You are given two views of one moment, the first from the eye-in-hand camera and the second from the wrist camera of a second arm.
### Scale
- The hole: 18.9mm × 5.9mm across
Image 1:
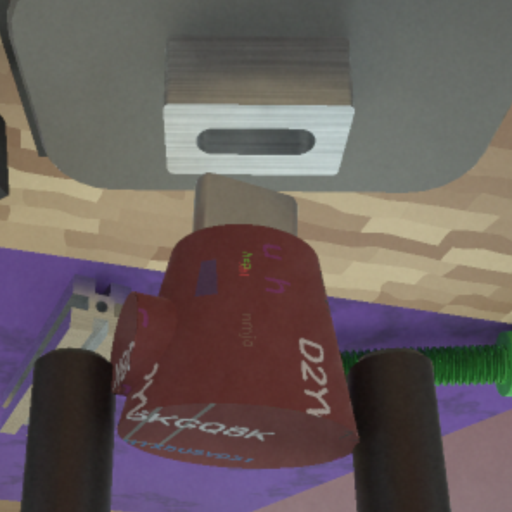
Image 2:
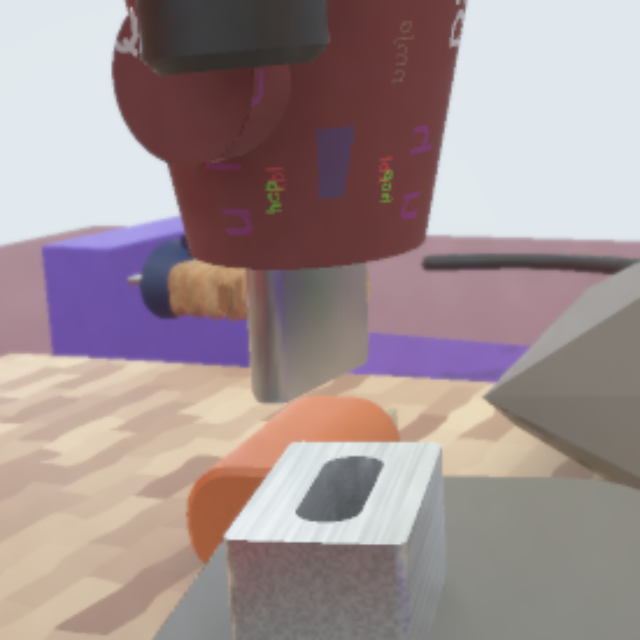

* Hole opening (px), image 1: [255, 142]
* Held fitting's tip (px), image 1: [247, 190]
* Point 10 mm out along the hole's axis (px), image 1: [256, 194]
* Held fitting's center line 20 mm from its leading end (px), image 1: [243, 310]
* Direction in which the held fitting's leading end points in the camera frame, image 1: [0.05, -0.95, 0.31]
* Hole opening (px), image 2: [341, 486]
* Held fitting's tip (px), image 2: [312, 379]
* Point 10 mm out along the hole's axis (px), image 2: [335, 383]
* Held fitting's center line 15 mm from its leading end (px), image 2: [306, 216]
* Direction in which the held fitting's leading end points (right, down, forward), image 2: [0.07, 0.96, 0.26]
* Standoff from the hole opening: 10.7 mm
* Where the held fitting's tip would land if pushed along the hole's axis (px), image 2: [319, 491]
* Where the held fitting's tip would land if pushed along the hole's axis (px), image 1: [247, 133]

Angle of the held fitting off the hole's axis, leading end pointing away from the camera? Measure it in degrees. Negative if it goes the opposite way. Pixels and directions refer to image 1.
-1

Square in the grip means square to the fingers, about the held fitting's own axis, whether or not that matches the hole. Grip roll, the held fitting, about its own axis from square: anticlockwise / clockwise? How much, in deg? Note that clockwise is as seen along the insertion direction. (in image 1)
21 degrees clockwise

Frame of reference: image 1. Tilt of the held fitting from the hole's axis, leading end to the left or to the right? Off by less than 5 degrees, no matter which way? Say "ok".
ok

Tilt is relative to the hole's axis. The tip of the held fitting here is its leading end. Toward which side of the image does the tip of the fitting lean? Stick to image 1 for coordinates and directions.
Right

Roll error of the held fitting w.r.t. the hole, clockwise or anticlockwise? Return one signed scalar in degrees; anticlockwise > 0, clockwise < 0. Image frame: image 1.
-21

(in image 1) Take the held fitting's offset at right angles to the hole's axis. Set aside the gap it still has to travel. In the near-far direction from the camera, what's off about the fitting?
It's too near the camera.

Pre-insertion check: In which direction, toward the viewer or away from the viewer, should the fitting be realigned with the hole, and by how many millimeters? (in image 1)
Away from the viewer, 1.9 mm

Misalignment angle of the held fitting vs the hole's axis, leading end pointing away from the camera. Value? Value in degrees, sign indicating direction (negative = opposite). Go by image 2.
3

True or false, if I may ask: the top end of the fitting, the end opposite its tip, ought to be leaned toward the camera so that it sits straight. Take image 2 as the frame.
False

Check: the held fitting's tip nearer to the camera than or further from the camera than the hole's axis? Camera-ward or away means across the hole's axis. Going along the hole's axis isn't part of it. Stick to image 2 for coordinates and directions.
Nearer

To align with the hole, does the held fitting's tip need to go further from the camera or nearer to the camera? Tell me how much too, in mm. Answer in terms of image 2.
1.1 mm further
